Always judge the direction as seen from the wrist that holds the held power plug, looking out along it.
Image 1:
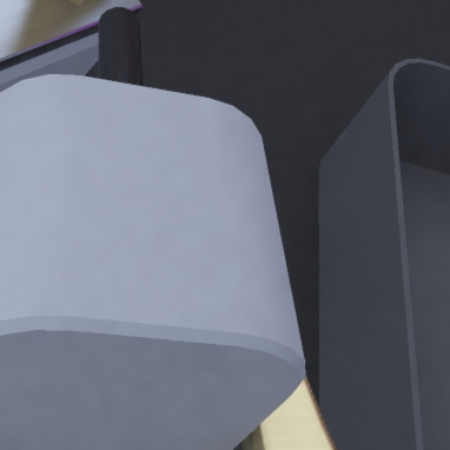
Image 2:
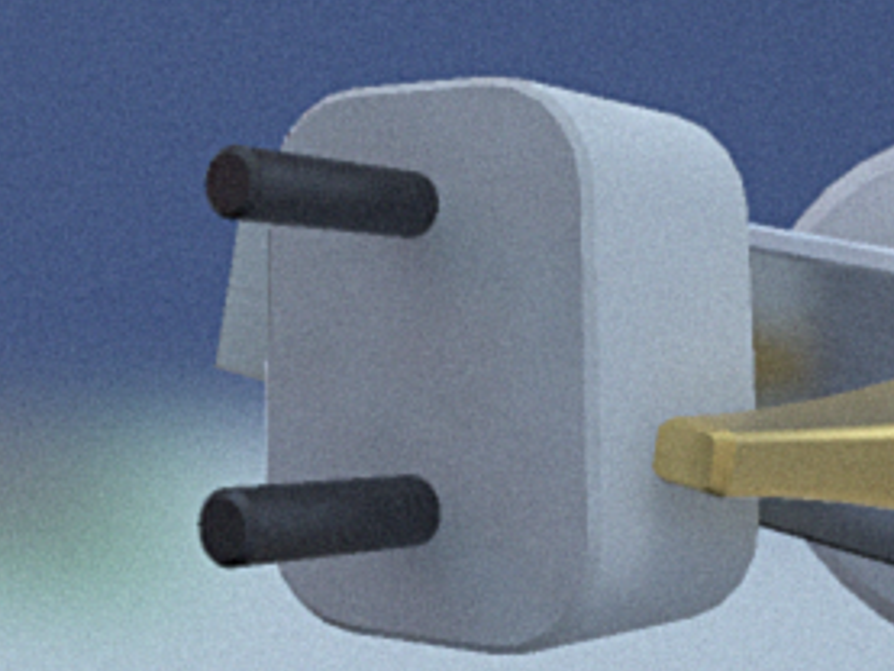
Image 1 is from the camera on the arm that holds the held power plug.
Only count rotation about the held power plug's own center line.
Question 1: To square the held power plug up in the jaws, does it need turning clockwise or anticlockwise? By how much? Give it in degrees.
11 degrees anticlockwise

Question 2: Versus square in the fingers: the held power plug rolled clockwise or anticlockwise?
clockwise

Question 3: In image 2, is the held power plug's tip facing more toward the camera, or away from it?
toward
